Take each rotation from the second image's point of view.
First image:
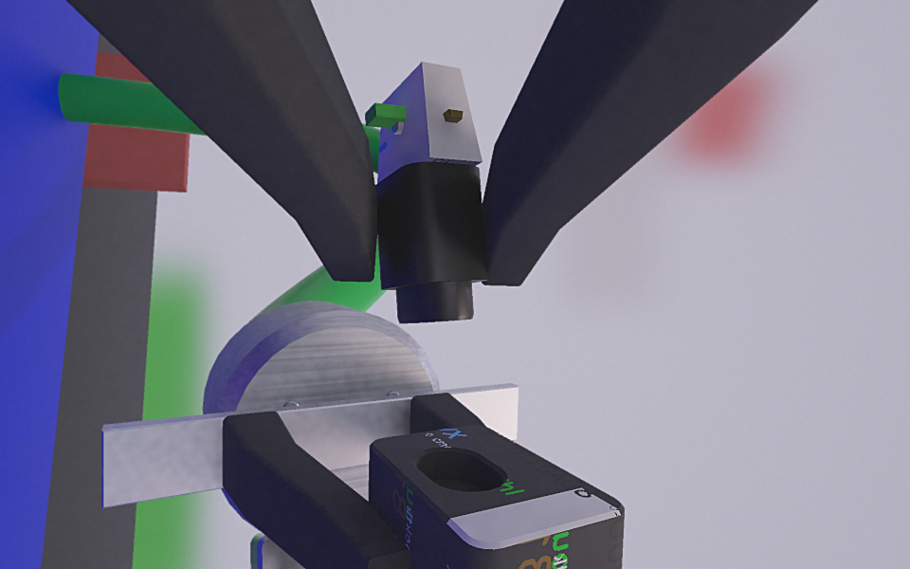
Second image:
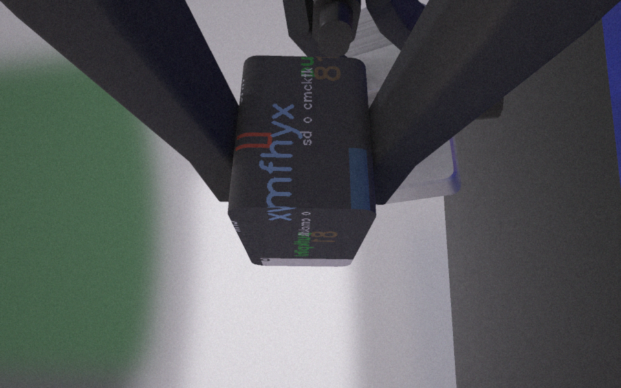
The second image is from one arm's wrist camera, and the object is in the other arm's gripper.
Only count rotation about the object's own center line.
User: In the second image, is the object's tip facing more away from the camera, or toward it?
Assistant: toward
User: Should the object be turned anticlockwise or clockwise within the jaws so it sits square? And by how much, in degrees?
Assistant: anticlockwise, 26 degrees
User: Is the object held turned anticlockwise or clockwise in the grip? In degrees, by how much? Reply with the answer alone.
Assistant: clockwise, 26 degrees
